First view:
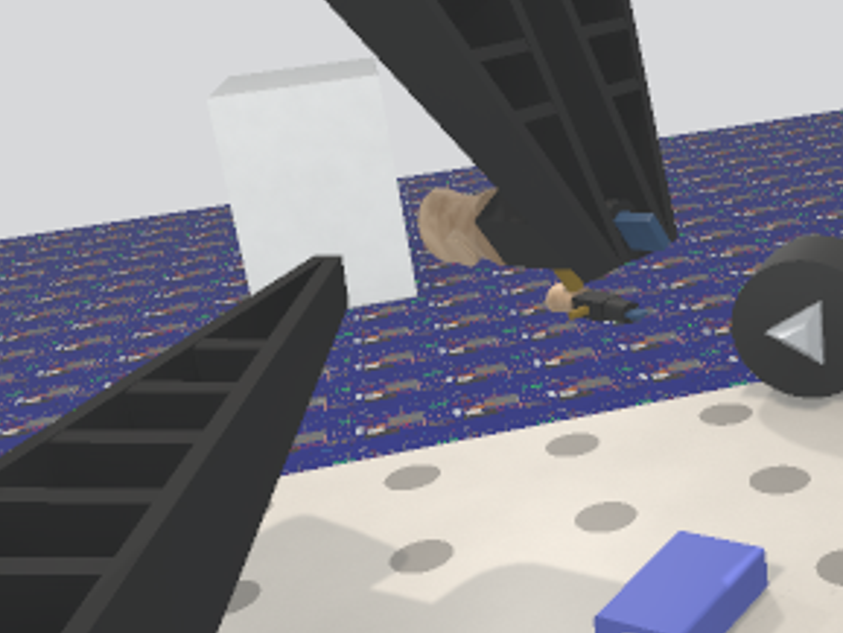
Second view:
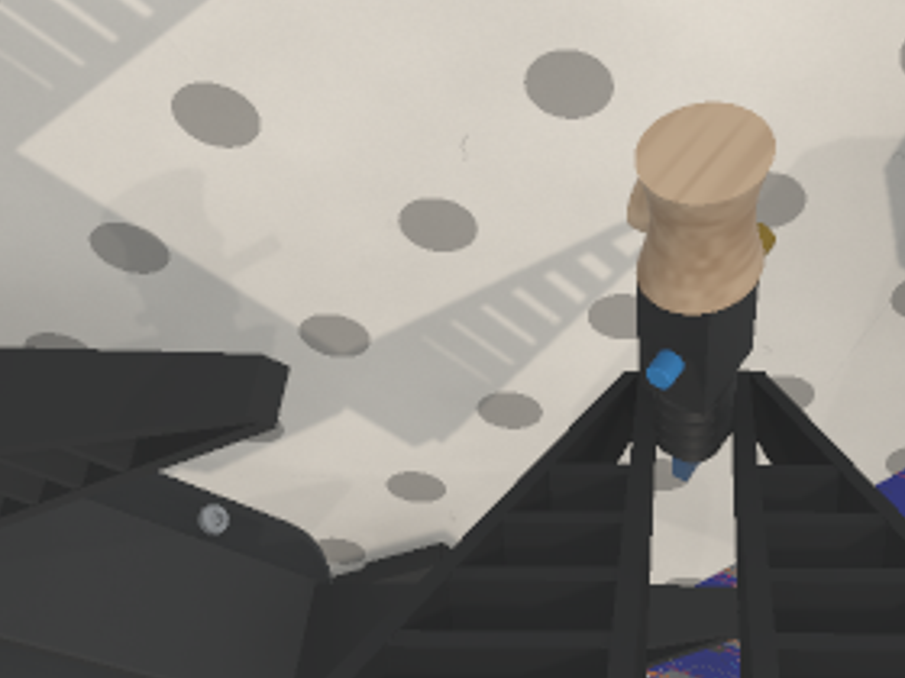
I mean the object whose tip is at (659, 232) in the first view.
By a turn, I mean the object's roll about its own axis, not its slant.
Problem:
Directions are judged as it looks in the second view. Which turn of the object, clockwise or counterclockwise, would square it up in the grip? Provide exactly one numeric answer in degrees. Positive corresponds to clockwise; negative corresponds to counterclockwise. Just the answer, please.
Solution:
-30
